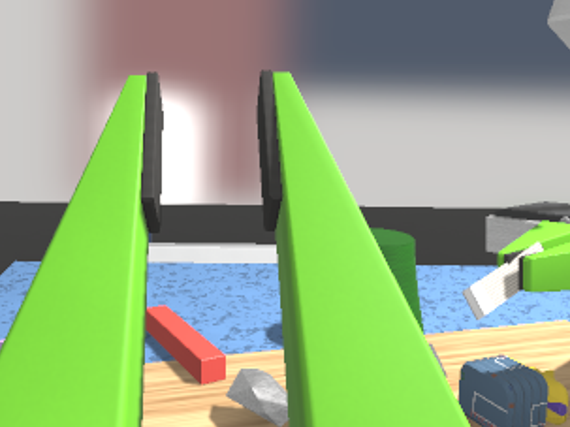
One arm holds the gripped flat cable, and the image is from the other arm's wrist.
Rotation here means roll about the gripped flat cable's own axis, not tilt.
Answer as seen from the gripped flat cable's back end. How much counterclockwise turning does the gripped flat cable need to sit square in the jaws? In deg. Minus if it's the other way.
22
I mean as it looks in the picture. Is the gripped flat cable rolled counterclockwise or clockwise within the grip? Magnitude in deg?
22 degrees counterclockwise
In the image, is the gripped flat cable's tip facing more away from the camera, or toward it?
toward
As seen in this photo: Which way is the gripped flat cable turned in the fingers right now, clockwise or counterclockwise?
counterclockwise
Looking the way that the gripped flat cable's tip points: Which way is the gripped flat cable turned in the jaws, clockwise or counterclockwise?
clockwise
